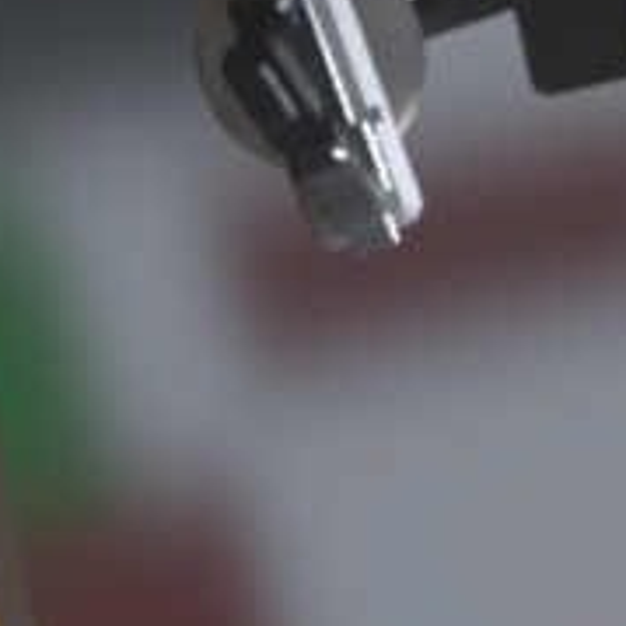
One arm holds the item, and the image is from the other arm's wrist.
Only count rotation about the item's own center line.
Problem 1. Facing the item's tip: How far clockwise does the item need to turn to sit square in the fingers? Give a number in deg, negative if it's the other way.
12

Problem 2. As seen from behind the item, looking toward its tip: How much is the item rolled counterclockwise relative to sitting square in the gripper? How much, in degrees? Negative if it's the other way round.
-12
